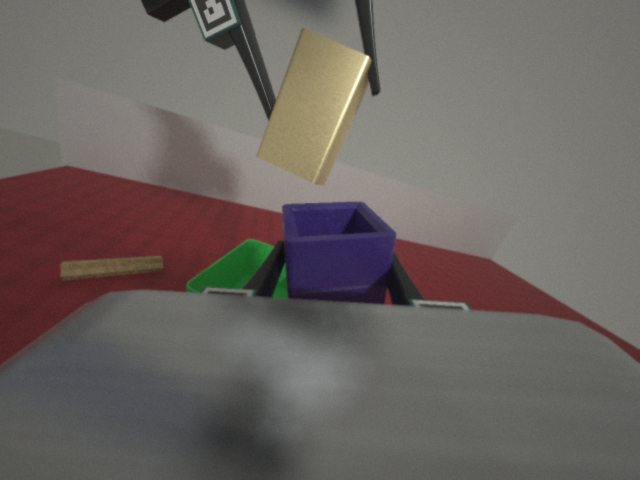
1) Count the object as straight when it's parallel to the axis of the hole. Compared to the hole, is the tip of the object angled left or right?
Left.
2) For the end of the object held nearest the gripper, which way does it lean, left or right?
right
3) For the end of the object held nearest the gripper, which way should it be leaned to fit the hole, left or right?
left
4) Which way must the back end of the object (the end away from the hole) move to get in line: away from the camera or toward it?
Toward it
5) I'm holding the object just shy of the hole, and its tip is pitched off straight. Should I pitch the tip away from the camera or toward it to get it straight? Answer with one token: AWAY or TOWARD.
AWAY
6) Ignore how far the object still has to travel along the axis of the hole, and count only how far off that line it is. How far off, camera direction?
26.7 mm too far from the camera.
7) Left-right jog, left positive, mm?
-17.4 mm
